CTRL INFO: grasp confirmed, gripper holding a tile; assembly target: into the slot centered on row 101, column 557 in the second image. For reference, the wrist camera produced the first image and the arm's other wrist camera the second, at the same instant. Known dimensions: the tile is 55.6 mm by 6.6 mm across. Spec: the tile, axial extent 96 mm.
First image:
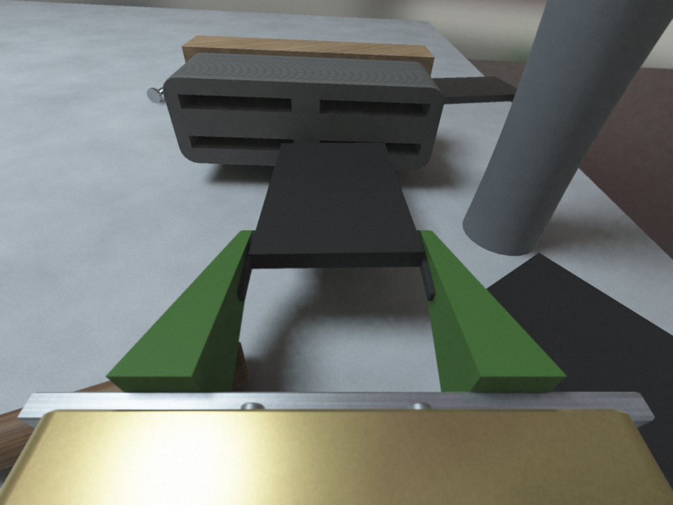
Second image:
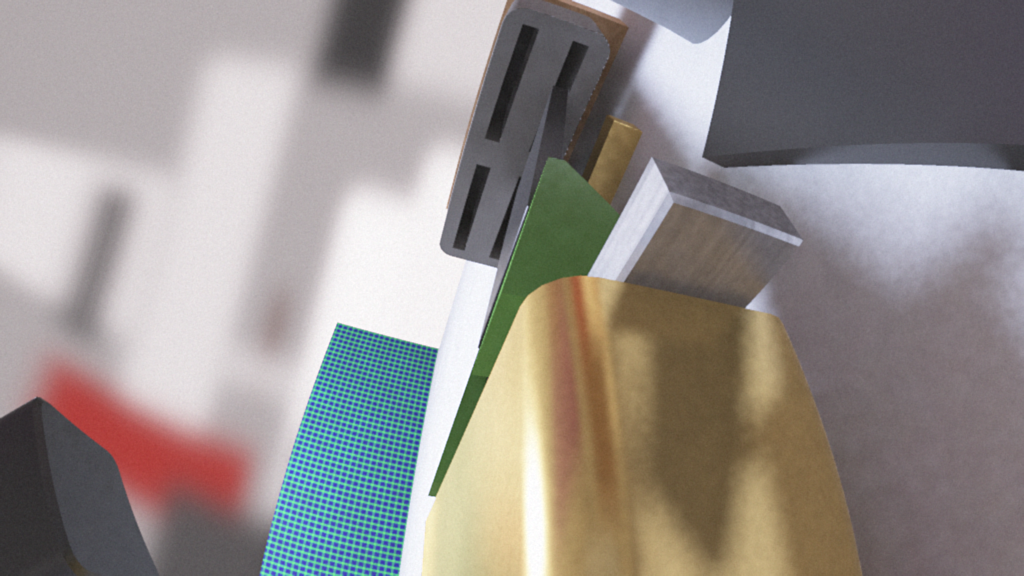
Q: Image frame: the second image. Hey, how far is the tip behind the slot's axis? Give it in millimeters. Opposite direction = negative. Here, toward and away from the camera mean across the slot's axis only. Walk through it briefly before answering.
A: The second image: tip at [541, 142], slot at [557, 101]
The first image: tip at [333, 148], slot at [370, 148]
Let g be the gap along the axis, d the offset away from the second image's camera, and s the offset to the right in the second image
s ≈ -7.7 mm
In the second image it looks 18.3 mm out along the axis: 0.35 g + 0.93 d + 0.06 s = 18.3
In the first image it looks -3.8 mm out along the axis: 0.45 g + 0.1 d + 0.89 s = -3.8
Solving: g = 2.5 mm, d = 19.2 mm
Answer: 19.2

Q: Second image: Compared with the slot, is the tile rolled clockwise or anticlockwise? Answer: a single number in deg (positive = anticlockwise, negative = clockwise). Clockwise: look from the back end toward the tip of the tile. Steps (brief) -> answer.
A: Across its tip, its midline runs from [533, 140] to [548, 145]
Matched to the slot, that would run from [534, 140] to [547, 145]
So it's rolled about 2° anticlockwise
Answer: 2

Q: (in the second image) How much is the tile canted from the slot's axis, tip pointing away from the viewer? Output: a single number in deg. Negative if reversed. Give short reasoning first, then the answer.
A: Tip at [541, 142]
50 mm back along its center line: [528, 201]
If it were straight, that would be at [540, 206]
The difference has a component of 4.8 px toward the viewer
At about 2.35 px/mm, that's 4.8 / 2.35 = 2.0 mm
Its back end leans asin(2.0 / 50) = 2° that way, so its tip points away from the viewer
Answer: 2

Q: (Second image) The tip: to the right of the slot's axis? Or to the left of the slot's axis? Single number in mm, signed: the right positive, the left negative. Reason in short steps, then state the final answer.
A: Tip at [541, 142], slot at [557, 101]
Gap along the axis ≈ 2.8 mm
Pushed straight in, it lands at [541, 140]
Its miss has a component of 17.5 px to the left
Scale that way ≈ 2.27 px/mm
Offset = 17.5 / 2.27 = 7.7 mm
Answer: -7.7
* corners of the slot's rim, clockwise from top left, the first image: [319, 140], [421, 143], [419, 155], [319, 152]
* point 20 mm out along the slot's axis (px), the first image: [373, 166]
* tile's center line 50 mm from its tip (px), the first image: [334, 192]
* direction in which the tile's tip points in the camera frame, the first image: [-0.02, -0.62, 0.78]
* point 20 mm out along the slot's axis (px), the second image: [558, 118]
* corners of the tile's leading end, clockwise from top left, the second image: [553, 85], [568, 90], [530, 194], [517, 190]
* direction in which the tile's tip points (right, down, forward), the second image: [0.13, -0.68, 0.72]
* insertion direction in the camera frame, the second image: [0.05, -0.71, 0.70]
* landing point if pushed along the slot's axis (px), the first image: [333, 146]

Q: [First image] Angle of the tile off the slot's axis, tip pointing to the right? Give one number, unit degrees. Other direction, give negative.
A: -1

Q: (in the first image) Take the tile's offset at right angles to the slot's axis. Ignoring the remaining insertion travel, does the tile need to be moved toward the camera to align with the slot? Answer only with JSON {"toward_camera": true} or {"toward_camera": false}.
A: {"toward_camera": false}
